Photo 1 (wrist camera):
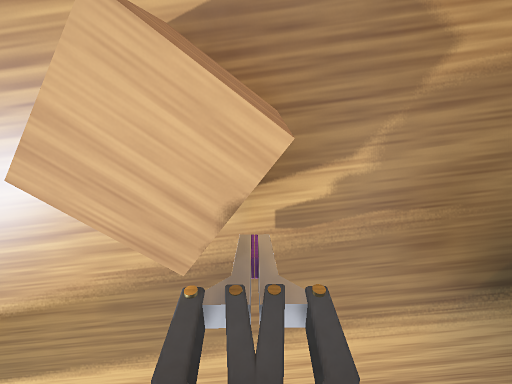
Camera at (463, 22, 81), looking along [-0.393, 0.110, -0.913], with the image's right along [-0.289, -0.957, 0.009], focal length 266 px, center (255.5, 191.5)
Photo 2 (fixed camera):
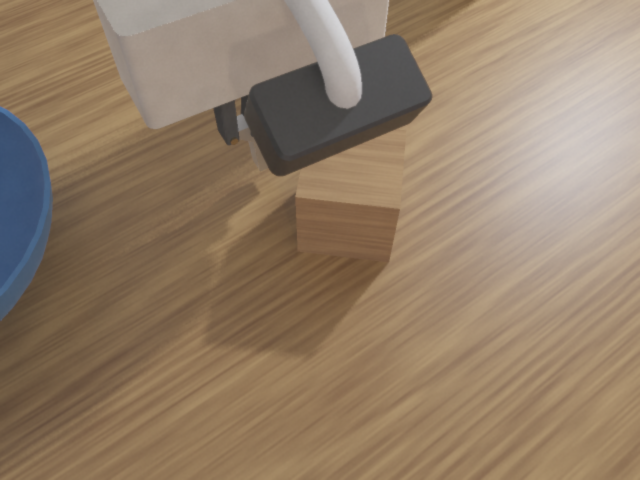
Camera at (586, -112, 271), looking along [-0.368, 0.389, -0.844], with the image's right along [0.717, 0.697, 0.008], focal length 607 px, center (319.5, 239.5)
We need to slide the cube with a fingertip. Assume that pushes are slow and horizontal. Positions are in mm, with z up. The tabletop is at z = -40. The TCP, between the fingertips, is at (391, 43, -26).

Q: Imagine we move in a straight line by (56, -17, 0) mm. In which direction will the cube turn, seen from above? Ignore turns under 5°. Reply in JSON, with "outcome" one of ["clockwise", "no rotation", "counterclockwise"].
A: {"outcome": "counterclockwise"}
